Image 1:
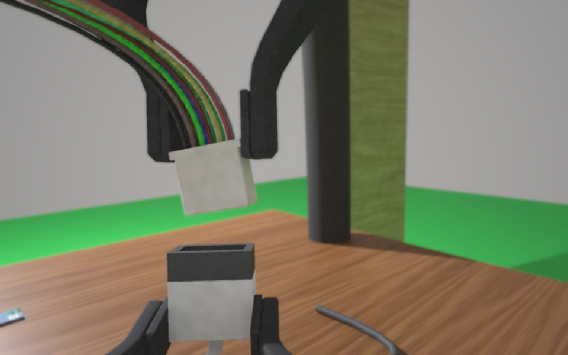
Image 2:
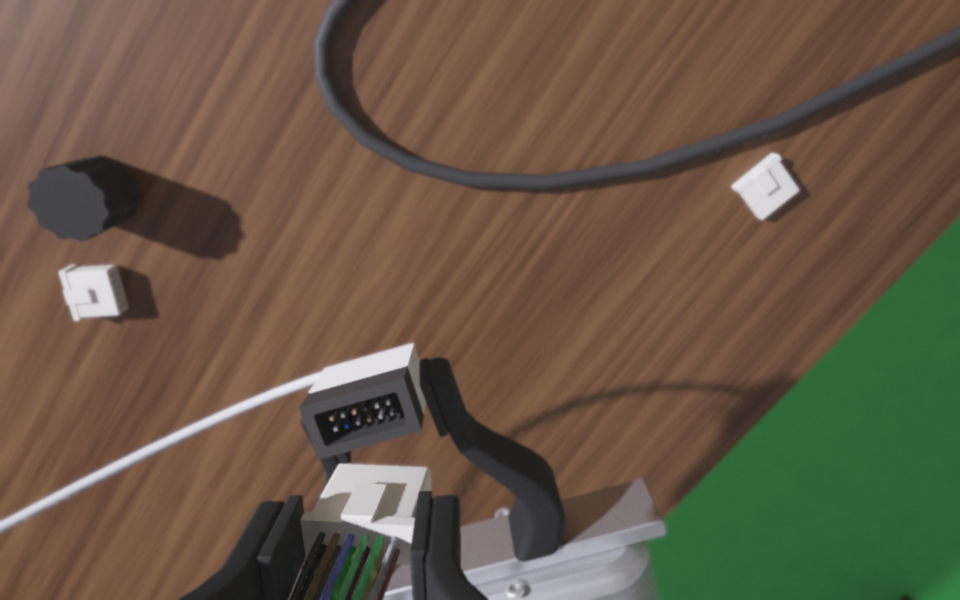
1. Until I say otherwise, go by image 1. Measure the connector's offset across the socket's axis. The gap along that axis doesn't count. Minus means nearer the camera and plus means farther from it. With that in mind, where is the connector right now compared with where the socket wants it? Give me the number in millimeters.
-9.5 mm
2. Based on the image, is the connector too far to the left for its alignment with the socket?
No
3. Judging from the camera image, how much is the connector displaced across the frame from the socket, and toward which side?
2.5 mm toward the right
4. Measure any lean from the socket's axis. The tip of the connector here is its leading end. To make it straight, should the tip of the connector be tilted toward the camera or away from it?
The tip should be tilted 2° toward the camera.
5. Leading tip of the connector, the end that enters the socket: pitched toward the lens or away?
Away
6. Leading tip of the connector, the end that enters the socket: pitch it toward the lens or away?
Toward the lens
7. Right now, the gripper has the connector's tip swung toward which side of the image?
Right
